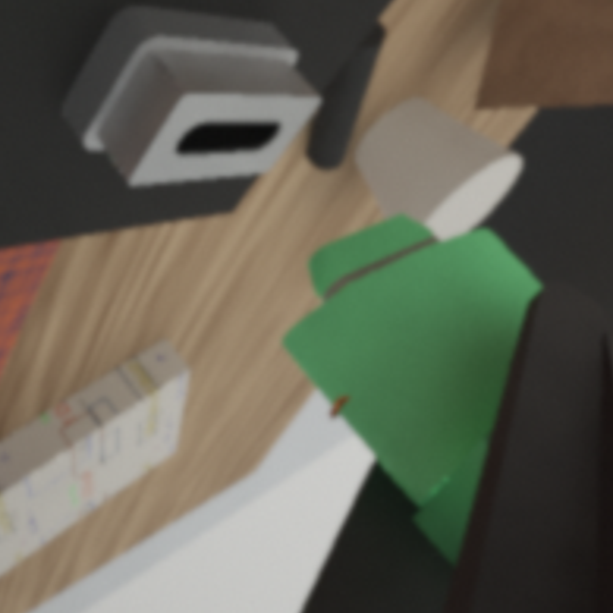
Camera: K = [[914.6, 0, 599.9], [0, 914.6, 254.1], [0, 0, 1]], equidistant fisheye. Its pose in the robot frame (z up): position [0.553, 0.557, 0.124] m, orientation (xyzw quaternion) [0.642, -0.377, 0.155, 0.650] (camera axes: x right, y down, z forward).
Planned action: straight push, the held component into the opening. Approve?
No. Swing the held component's back end 3.6° to the far side, pivoting on its leading end. Roll it 18.0° clockwise, as seen from its back end. Shift the held component 0.44 cm left and 0.22 cm to the far side. Then guide it straight in.
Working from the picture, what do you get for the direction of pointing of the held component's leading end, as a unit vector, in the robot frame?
[-0.02, -0.06, -1.00]
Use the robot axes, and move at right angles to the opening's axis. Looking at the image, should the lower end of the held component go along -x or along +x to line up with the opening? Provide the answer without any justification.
-x
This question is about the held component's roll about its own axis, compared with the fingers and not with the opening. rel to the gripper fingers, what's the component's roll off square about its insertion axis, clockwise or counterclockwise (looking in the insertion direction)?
counterclockwise
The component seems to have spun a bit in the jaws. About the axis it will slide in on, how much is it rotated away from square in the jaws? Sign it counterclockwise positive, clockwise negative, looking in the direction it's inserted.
20.9°
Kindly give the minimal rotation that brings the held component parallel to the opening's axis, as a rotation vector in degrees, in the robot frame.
[3, -1, 0]
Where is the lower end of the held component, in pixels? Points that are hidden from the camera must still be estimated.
(357, 239)
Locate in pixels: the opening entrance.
(231, 137)
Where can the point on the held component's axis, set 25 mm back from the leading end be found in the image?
(476, 373)
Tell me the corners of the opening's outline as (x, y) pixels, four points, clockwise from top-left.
(191, 124), (285, 122), (265, 149), (171, 155)
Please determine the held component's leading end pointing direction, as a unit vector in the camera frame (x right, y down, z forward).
[-0.69, -0.71, 0.17]
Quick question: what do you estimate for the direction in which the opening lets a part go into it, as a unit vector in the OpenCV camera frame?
[-0.69, -0.72, 0.11]
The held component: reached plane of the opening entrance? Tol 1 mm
No
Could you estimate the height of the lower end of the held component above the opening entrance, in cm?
2.59 cm
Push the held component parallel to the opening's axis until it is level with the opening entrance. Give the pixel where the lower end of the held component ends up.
(249, 113)
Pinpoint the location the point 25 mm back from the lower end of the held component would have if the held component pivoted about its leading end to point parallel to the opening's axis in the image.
(478, 373)
